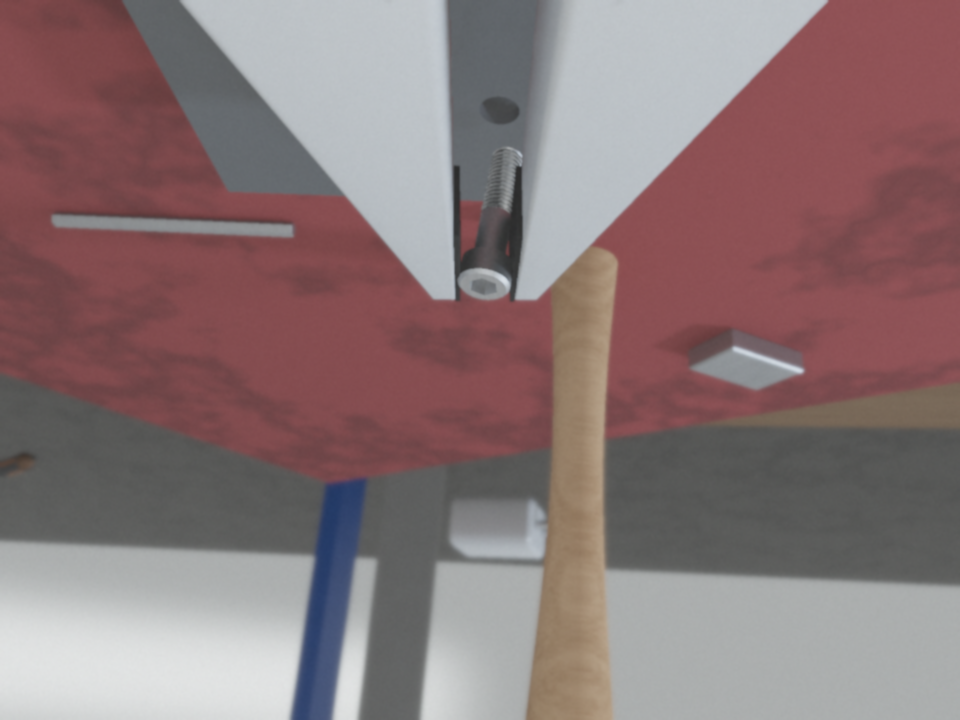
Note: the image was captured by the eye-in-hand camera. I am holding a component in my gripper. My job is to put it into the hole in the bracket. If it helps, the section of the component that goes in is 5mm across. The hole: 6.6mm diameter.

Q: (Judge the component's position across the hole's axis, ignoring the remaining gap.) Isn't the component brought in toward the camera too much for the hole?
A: No
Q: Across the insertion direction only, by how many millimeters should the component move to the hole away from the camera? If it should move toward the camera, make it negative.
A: -1.7 mm
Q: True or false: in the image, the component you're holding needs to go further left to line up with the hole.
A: True
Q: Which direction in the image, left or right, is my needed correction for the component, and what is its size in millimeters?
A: Left, 2.0 mm
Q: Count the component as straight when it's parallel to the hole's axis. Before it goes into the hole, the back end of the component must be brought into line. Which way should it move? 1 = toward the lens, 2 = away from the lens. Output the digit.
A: 2
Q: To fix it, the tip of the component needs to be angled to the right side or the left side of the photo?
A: It needs to be angled to the left side.
